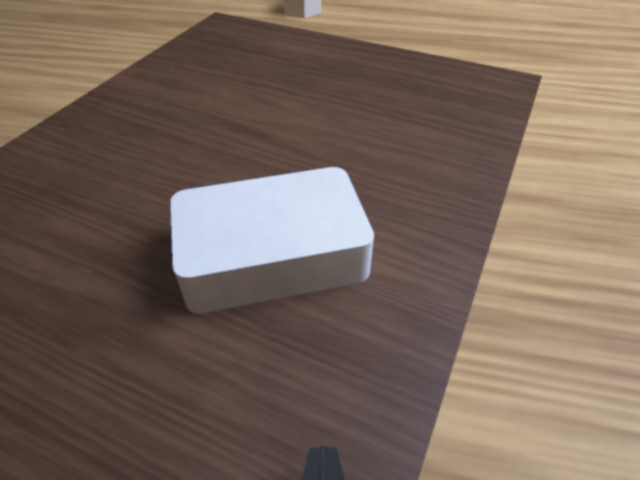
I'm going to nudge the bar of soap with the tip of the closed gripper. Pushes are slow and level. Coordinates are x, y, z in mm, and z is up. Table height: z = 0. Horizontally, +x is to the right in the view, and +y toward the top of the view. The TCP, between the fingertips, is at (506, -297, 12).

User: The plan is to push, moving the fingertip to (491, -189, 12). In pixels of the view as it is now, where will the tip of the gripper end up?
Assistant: (290, 223)

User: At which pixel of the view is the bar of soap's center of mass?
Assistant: (270, 235)

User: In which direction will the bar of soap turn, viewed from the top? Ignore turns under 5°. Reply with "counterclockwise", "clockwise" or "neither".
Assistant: counterclockwise
